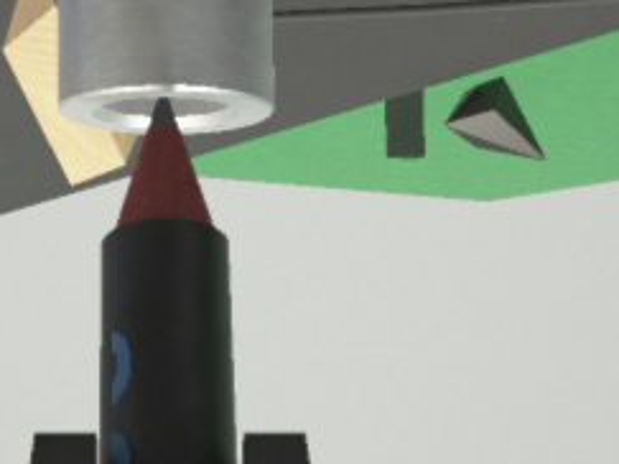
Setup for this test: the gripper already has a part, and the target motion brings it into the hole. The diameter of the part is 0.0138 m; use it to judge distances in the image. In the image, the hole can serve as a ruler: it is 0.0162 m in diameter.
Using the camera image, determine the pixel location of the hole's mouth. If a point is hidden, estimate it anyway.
(165, 114)
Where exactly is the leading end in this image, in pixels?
(162, 100)
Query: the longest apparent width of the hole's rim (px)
128 px
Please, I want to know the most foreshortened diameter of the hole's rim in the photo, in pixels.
27 px
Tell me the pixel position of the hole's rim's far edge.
(165, 126)
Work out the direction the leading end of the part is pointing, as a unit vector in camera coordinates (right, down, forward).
[-0.02, -0.91, 0.41]
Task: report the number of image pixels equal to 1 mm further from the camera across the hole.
1.7
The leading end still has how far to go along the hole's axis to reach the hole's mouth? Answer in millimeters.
1 mm
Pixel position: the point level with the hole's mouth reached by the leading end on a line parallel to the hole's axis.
(162, 89)
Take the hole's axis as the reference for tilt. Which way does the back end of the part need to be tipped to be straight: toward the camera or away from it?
The back end needs to be tipped away from the camera.
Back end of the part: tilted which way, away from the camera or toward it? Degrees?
Toward the camera, 19°
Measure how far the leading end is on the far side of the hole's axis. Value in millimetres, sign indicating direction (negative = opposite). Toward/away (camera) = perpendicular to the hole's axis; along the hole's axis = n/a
-13
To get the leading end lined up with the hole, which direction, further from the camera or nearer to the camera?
further
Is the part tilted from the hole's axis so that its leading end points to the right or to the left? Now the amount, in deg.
left, 1°
